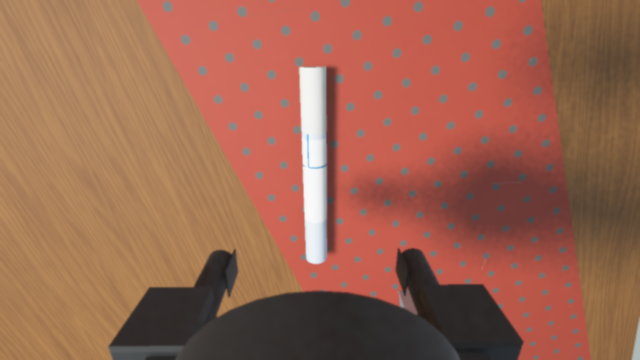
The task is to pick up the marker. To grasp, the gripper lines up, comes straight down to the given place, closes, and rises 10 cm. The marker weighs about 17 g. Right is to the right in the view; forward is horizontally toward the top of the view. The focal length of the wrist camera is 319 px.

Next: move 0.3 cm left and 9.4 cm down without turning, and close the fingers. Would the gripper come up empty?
No.

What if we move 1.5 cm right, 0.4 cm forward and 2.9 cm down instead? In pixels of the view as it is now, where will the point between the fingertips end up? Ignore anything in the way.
(344, 217)

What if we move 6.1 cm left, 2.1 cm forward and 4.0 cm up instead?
(108, 286)

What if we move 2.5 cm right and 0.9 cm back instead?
(373, 276)

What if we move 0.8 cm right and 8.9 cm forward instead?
(339, 35)

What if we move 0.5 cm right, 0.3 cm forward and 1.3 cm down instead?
(326, 236)

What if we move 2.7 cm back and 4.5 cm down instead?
(316, 250)

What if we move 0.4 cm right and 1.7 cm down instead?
(324, 238)
